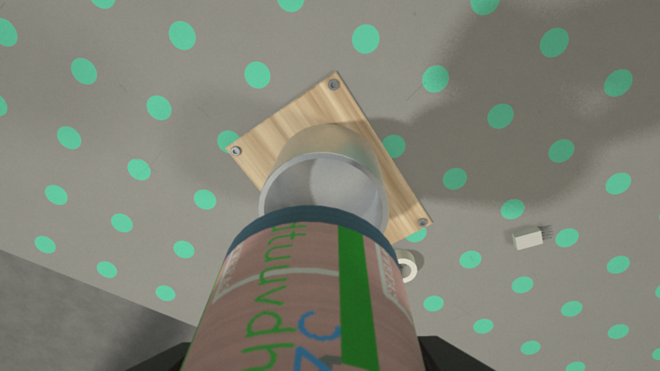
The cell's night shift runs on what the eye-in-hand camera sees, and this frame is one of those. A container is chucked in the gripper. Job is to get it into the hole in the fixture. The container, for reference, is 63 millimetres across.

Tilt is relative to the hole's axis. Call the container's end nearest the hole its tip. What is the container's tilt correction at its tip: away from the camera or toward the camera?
The tip needs 3.9° away from the camera.

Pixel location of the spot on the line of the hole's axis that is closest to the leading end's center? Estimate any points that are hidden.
(313, 297)

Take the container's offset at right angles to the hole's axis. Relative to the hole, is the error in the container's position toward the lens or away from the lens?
Toward the lens

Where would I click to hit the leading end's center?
(312, 275)

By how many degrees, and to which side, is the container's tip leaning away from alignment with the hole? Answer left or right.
2.3 degrees, left

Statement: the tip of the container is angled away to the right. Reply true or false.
false

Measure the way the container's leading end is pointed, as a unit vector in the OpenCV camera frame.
[0.00, -0.47, 0.88]

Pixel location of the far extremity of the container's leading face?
(305, 331)

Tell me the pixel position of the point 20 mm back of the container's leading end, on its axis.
(309, 319)

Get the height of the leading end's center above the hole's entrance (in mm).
65.1

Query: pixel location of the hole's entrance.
(323, 214)

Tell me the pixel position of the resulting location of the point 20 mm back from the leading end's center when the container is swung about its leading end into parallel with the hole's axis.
(307, 316)

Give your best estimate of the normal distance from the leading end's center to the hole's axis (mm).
10.2
